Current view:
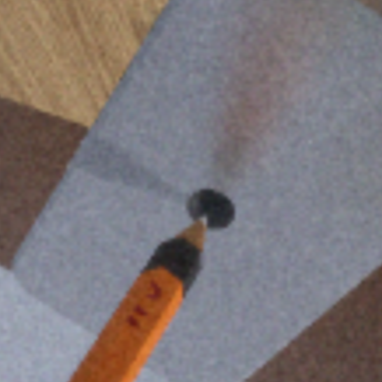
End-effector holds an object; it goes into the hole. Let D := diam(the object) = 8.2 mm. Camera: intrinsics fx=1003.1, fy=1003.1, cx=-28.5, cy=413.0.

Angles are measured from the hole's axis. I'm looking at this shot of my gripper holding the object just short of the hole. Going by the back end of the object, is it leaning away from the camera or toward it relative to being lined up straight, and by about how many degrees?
Toward the camera, 6°
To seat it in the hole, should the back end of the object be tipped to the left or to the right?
right
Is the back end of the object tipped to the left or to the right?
left
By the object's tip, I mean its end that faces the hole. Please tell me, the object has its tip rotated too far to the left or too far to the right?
Too far to the right.
